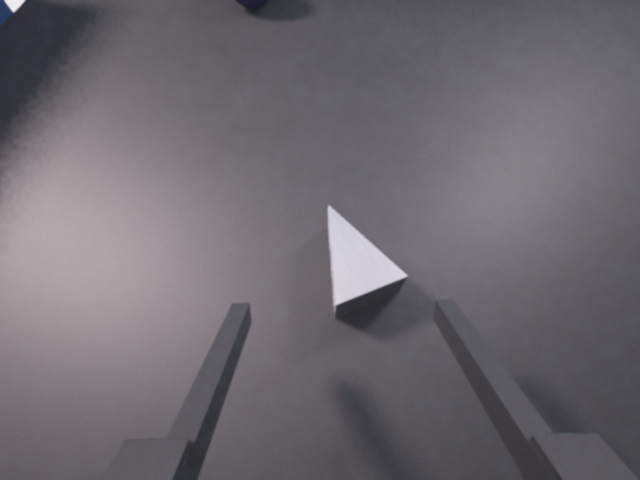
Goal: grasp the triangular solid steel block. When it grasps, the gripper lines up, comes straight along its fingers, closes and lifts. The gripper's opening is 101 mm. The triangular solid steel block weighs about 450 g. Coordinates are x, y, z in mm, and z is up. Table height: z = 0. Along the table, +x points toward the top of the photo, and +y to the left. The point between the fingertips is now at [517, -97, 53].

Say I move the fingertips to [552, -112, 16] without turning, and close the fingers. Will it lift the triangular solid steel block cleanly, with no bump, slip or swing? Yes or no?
Yes

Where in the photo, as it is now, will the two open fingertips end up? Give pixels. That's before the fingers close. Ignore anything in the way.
[288, 278] and [431, 275]

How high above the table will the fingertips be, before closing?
16 mm

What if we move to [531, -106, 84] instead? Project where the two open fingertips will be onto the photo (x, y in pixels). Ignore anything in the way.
[260, 263] and [466, 260]

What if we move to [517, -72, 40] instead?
[214, 318] and [385, 315]

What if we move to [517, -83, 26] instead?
[238, 324] and [398, 322]

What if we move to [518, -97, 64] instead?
[247, 303] and [439, 299]

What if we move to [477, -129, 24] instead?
[311, 394] and [488, 391]

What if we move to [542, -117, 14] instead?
[296, 293] and [441, 290]

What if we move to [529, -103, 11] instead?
[274, 312] and [421, 310]
